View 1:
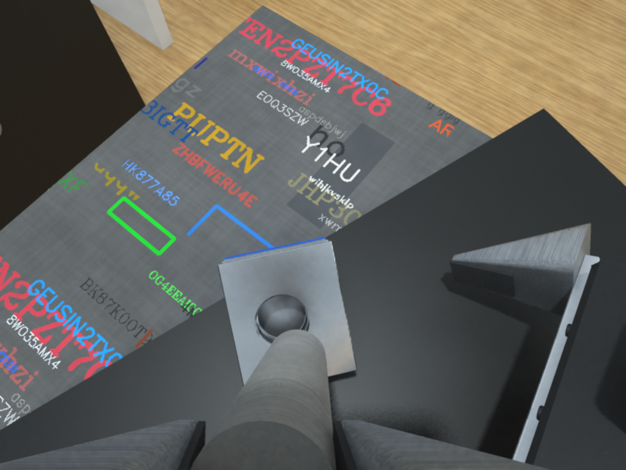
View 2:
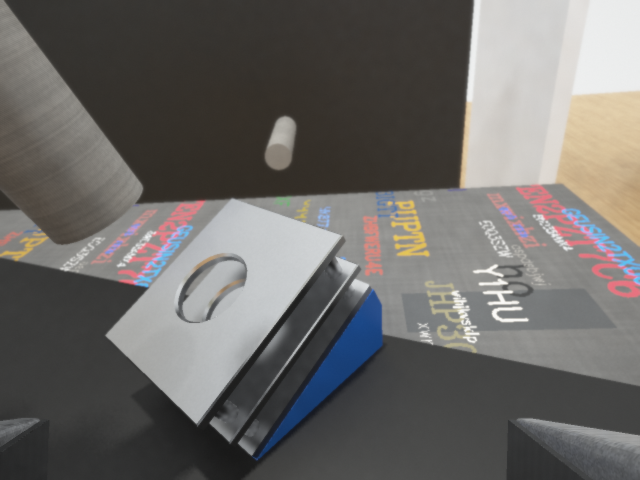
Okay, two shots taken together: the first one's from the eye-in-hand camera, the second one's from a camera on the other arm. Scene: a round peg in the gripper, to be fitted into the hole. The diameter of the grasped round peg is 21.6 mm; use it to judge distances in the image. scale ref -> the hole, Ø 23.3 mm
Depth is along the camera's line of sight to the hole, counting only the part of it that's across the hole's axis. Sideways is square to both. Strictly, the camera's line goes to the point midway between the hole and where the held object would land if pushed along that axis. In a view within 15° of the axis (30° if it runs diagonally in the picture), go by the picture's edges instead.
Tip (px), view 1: [296, 359]
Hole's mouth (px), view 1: [282, 321]
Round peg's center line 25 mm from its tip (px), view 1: [292, 374]
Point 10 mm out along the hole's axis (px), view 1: [282, 326]
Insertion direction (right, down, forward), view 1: [-0.08, -0.03, 1.00]
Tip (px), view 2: [98, 210]
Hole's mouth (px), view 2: [210, 286]
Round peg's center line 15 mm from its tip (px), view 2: [47, 152]
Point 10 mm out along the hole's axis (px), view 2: [190, 266]
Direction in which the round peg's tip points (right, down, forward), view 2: [0.33, 0.72, 0.61]
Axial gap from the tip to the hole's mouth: 40.9 mm
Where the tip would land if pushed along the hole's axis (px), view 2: [204, 305]
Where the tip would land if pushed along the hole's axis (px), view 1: [292, 332]

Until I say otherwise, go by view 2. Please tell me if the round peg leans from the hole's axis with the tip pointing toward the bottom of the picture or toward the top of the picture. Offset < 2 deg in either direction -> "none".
Down

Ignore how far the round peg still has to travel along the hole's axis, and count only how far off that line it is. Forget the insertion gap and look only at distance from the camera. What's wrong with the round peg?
Too close to the camera.

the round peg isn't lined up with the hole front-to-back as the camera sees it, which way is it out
forward, toward the camera

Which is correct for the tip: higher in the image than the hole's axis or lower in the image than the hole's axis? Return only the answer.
Lower

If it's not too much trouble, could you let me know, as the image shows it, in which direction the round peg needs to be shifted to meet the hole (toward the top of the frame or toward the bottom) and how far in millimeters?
Toward the top of the frame, 5.3 mm

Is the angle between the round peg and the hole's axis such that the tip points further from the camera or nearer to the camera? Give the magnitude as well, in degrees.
5 deg nearer

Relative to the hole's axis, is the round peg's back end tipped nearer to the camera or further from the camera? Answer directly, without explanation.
Further

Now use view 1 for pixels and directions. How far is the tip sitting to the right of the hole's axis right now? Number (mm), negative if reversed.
4.8

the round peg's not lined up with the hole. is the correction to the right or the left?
to the left
